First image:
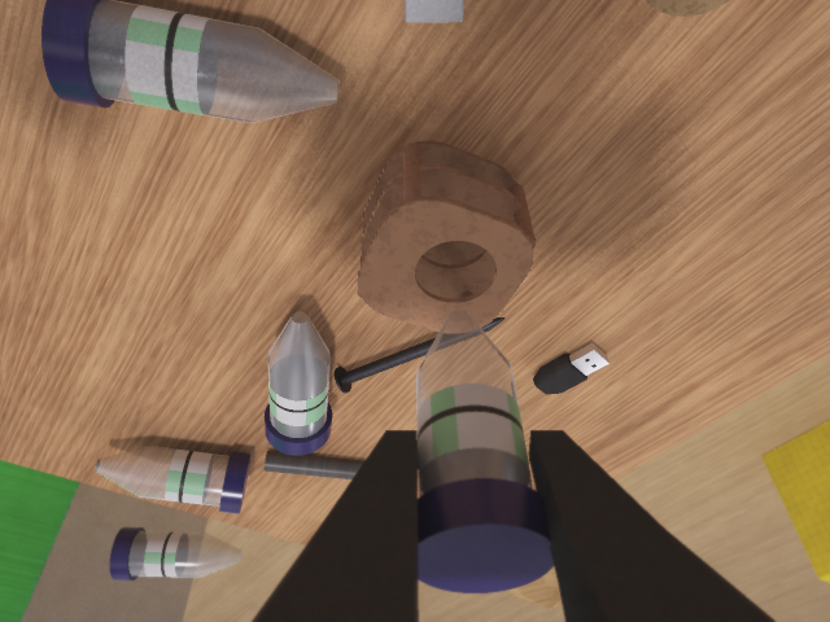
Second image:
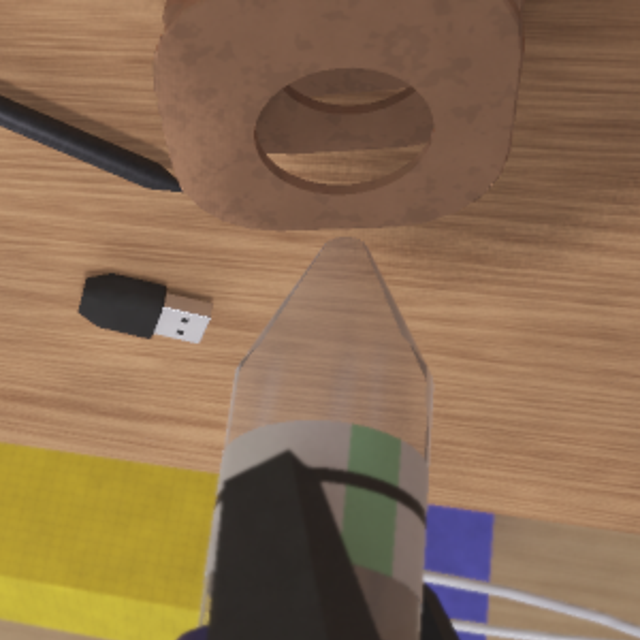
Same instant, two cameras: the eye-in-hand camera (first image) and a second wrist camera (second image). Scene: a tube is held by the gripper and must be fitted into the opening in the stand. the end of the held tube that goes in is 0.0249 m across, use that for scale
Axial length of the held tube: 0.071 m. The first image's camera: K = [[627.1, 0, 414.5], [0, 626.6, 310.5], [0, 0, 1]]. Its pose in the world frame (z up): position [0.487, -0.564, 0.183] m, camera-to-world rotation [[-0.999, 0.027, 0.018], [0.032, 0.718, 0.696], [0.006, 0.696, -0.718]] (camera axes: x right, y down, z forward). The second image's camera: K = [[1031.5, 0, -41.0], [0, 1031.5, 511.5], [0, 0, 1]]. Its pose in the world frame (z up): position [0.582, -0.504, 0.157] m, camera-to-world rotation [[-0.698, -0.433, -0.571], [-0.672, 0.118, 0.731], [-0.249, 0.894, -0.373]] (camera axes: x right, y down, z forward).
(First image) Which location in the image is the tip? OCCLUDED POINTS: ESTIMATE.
(458, 318)

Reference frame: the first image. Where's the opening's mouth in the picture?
(455, 273)

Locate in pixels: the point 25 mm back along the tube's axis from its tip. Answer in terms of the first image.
(465, 385)

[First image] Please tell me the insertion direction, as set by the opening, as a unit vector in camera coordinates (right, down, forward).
[-0.01, -0.70, 0.72]

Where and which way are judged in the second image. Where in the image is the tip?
(344, 251)

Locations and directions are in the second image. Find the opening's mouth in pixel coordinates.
(341, 135)

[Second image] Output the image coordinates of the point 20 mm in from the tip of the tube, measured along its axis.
(332, 371)

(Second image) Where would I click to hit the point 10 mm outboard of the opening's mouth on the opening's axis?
(333, 187)

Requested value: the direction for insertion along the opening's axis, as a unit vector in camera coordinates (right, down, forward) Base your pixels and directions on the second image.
[0.25, -0.89, 0.37]

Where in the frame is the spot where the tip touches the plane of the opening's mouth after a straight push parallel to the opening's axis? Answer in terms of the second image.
(361, 125)

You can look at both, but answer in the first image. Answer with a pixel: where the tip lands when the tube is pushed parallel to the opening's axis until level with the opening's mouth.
(454, 264)

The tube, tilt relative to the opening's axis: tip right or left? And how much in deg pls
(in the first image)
1° left

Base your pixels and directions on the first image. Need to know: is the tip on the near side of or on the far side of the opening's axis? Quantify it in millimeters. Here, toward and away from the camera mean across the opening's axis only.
3.4 mm to the near side

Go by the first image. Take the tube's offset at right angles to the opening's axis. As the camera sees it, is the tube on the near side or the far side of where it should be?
the near side

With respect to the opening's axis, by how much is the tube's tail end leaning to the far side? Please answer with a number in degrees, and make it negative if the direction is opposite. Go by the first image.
-1

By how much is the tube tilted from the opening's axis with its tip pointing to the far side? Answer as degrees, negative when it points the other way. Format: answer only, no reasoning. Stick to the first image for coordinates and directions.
1

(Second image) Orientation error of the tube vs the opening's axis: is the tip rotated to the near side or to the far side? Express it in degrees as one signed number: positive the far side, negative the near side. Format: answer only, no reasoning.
0

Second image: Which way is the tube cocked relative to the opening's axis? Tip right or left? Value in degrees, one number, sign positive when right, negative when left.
-1
